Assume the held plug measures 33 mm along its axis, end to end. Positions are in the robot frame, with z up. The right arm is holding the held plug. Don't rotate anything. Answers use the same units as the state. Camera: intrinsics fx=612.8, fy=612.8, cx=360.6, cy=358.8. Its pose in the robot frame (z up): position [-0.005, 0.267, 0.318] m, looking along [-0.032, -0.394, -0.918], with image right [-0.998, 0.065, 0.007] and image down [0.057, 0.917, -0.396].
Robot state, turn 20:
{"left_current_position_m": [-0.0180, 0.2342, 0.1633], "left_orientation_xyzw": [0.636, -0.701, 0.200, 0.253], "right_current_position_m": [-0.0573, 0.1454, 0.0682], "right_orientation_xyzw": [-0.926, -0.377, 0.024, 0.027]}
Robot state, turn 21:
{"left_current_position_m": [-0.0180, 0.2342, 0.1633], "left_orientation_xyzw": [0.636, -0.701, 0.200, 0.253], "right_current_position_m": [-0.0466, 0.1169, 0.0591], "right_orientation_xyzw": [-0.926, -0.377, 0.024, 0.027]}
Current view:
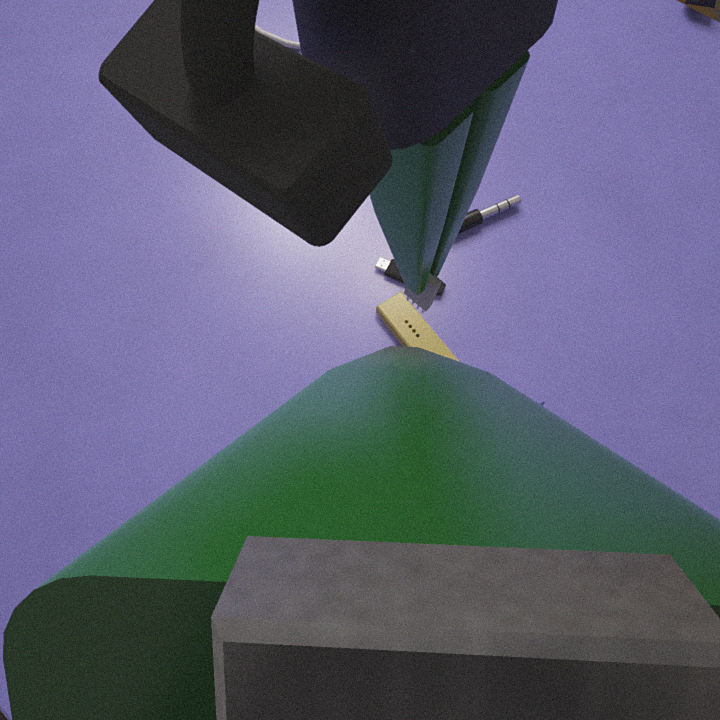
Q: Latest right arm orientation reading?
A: [-0.926, -0.377, 0.024, 0.027]

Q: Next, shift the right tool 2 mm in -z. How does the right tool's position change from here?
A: [0.0000, 0.0000, -0.0020]

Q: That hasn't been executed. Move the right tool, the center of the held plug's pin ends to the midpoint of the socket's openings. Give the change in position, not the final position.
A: [-0.0006, 0.0002, -0.0264]
